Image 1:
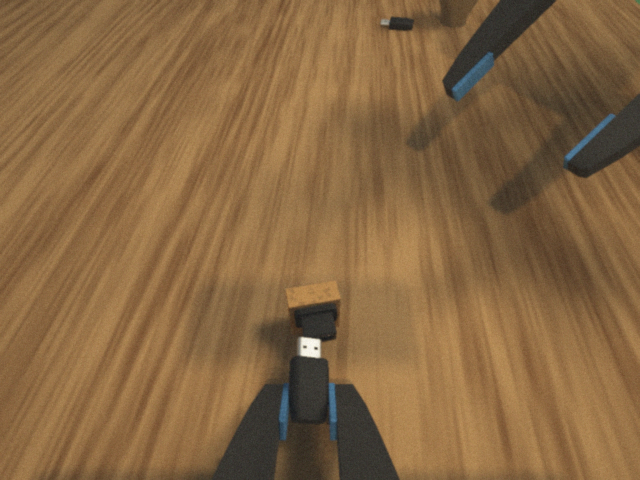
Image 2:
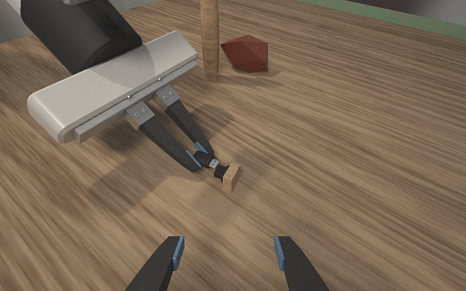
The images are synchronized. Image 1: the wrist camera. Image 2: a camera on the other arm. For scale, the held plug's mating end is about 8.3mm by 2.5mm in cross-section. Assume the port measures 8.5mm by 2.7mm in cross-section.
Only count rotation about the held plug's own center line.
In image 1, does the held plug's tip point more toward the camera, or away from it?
away

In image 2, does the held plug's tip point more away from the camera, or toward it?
toward

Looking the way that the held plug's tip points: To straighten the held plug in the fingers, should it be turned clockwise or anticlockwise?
anticlockwise
